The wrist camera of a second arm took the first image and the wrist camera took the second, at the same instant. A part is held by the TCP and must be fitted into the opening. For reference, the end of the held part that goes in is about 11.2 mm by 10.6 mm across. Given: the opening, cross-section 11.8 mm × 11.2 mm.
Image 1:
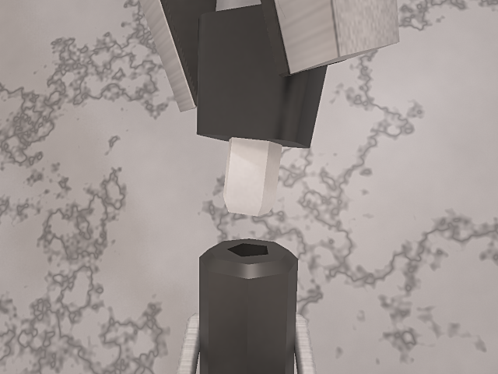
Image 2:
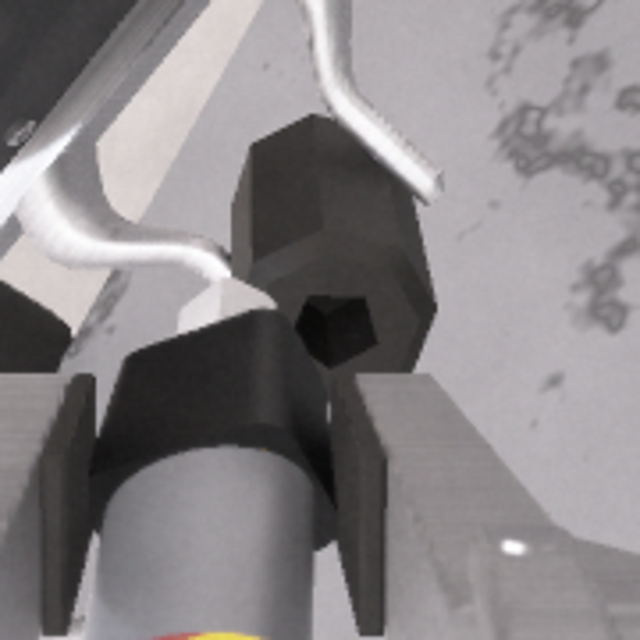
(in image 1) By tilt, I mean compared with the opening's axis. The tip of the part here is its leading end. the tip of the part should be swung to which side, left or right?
right
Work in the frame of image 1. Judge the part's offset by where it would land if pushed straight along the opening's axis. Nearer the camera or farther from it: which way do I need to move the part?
Farther from it.
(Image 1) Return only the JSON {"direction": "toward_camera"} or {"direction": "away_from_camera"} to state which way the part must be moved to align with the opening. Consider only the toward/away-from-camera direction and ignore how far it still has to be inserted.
{"direction": "away_from_camera"}
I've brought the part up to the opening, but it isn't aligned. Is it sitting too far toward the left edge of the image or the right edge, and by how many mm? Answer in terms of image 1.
The left edge, 1 mm
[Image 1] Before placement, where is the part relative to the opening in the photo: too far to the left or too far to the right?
It's too far to the left.
